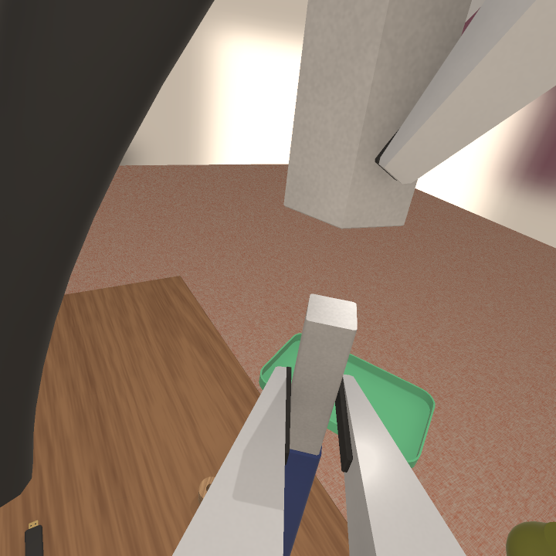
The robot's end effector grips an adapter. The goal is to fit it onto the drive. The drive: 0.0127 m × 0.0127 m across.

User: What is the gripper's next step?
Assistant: Move the adapter 3.3 mm to the right. Then push it straight on.
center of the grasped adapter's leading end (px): (343, 205)
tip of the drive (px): (332, 310)
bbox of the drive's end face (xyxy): [305, 293, 357, 331]
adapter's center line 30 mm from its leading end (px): (376, 45)
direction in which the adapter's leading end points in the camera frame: [-0.11, 0.85, 0.51]
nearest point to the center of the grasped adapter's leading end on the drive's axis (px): (358, 207)
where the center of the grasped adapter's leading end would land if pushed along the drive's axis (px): (319, 308)
